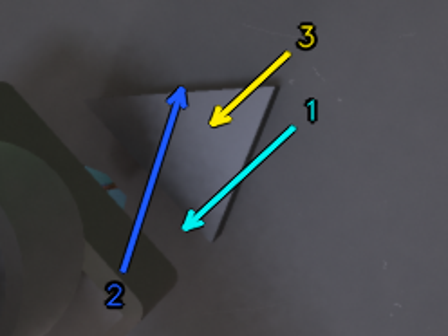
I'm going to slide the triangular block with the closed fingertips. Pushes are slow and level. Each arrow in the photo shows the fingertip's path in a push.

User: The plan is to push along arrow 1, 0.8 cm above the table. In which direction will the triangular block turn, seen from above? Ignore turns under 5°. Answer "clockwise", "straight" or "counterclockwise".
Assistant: clockwise
